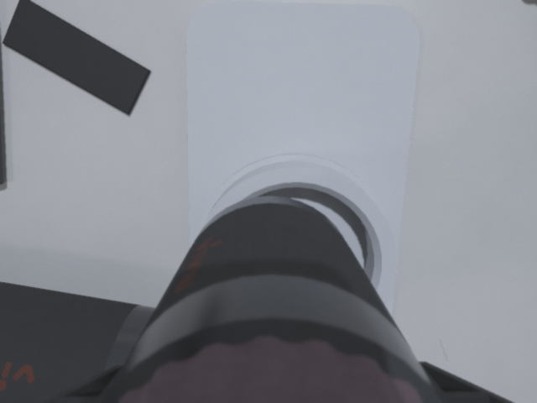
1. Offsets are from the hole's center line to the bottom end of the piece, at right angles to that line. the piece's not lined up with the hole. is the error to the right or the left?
to the left
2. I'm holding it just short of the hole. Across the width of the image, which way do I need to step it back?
To the right.
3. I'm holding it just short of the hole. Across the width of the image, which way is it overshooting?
To the left.
